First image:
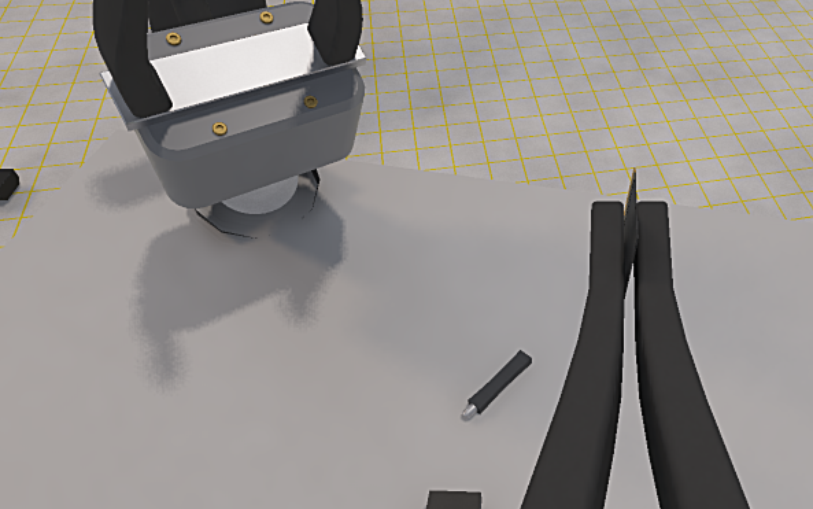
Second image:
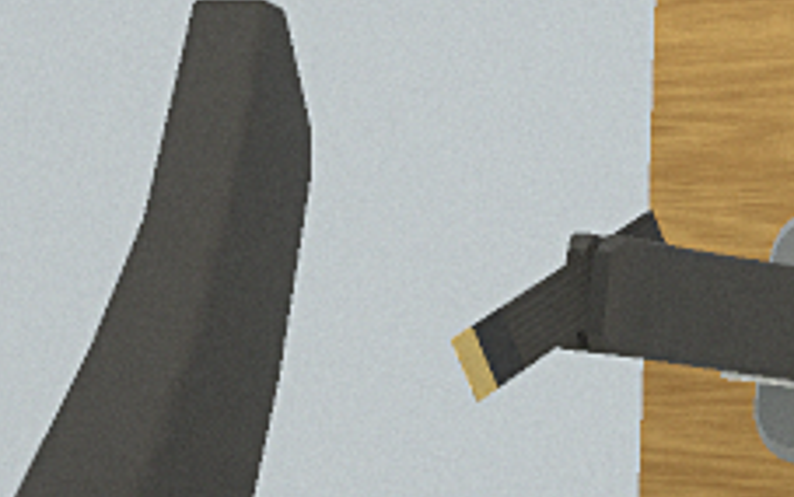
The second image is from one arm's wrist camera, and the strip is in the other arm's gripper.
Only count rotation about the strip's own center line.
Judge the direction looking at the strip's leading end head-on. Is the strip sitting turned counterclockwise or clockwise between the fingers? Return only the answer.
counterclockwise

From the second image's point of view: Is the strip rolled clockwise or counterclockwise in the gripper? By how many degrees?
counterclockwise, 12 degrees
